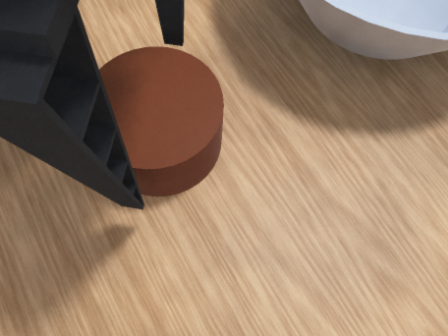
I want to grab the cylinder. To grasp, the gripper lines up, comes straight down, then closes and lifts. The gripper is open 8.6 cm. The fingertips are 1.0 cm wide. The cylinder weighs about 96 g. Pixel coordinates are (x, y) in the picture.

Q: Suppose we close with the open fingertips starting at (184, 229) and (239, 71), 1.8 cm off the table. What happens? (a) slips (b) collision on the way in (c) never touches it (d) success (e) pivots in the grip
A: a
